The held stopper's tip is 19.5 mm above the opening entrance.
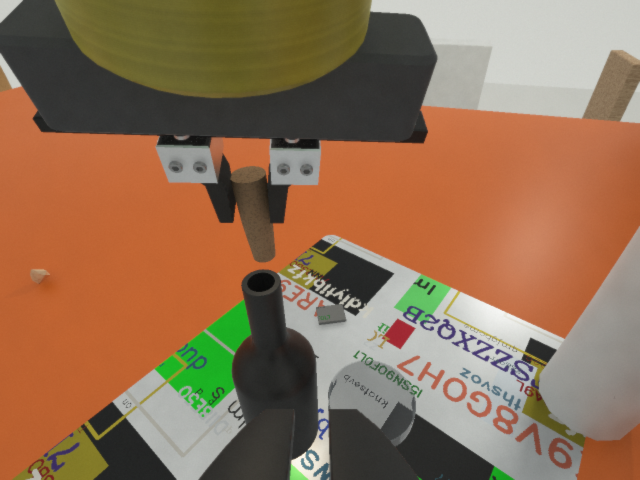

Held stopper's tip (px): (264, 255)
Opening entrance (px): (261, 282)
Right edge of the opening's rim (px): (274, 279)
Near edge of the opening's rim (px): (262, 291)
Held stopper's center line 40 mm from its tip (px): (249, 182)
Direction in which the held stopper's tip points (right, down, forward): [0.06, 0.79, 0.61]
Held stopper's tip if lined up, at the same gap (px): (256, 253)
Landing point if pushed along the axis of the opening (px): (268, 284)
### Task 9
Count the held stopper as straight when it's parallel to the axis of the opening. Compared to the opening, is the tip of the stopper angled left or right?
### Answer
Right.
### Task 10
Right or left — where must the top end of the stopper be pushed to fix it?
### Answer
It must be pushed to the right.
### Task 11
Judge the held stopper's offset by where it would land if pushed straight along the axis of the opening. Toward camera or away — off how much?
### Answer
2.5 mm toward the camera.
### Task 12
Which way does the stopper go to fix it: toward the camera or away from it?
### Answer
Away from the camera, 2.5 mm.
